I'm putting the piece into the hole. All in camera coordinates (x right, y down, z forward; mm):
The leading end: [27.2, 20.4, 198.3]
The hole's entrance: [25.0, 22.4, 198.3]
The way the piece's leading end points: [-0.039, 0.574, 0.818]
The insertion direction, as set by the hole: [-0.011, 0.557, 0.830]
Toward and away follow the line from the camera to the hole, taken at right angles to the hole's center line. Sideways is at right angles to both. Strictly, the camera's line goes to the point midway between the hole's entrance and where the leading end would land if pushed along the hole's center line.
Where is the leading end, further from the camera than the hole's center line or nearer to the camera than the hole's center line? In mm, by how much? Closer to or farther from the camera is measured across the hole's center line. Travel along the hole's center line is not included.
2.3 mm further

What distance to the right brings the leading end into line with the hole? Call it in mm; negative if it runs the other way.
-1.5

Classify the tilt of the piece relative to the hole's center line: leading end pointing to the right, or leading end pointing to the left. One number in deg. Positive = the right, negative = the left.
-1

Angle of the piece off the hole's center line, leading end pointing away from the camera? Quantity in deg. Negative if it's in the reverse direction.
-2
